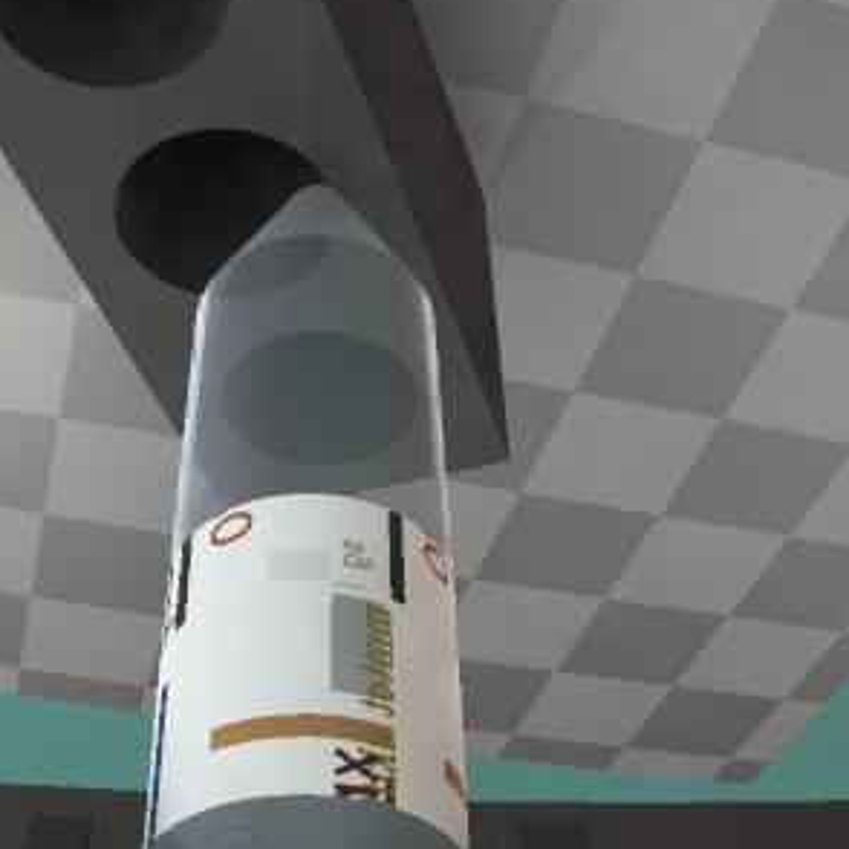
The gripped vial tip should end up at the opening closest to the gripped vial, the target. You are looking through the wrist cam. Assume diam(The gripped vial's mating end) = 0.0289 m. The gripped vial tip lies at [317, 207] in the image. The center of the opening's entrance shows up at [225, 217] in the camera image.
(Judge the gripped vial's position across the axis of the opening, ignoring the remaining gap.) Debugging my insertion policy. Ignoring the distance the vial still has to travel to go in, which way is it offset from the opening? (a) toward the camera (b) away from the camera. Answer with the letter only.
a

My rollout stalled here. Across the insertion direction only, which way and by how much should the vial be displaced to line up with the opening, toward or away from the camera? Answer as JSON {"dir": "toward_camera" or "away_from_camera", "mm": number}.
{"dir": "away_from_camera", "mm": 7}

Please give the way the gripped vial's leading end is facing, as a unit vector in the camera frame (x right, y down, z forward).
[0.02, -0.70, 0.71]

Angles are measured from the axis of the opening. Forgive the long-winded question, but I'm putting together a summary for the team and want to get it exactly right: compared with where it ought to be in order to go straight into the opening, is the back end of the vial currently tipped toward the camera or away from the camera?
Toward

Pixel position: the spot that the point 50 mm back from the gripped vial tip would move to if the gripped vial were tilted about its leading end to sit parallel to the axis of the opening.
[312, 500]

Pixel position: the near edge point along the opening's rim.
[227, 128]

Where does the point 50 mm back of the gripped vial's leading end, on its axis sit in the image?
[312, 471]

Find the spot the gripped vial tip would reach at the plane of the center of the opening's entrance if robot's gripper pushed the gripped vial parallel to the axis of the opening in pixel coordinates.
[317, 184]
